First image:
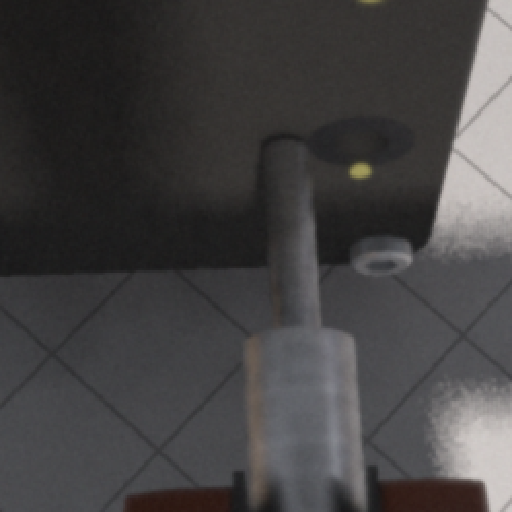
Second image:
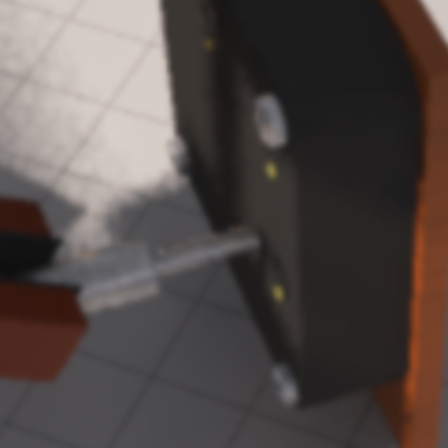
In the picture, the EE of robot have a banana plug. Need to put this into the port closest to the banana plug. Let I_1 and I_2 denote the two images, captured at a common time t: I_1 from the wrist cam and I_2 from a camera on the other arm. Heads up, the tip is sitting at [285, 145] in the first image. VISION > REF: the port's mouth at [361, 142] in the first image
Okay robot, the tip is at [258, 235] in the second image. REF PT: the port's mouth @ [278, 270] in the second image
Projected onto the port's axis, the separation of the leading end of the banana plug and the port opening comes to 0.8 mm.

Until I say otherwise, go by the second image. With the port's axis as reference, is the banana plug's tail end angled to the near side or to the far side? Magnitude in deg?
near side, 3 deg

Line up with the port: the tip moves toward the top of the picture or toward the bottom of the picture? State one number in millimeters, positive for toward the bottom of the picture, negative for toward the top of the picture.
6.0

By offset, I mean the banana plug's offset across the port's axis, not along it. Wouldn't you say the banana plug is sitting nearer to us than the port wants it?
No

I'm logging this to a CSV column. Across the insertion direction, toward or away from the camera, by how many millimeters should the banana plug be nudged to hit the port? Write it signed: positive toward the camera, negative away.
3.0

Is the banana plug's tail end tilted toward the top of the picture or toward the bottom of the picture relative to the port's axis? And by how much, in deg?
up, 1 deg
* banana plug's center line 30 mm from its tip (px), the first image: [306, 489]
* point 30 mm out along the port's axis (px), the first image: [378, 482]
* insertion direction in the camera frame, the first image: [-0.05, -0.98, 0.17]
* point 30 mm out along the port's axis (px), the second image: [90, 327]
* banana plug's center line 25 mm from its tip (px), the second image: [104, 280]
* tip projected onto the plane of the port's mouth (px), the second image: [263, 234]
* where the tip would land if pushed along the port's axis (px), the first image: [285, 137]

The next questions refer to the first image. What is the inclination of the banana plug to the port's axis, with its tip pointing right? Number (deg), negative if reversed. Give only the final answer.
-1

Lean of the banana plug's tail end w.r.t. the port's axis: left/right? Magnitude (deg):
right, 1 deg
